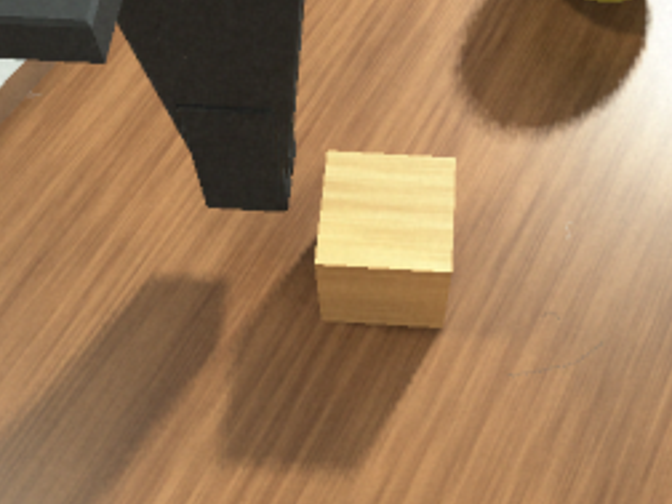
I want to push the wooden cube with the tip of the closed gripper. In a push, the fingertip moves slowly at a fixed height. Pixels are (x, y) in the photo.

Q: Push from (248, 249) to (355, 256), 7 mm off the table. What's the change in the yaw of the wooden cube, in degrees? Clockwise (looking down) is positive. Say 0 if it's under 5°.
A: 0
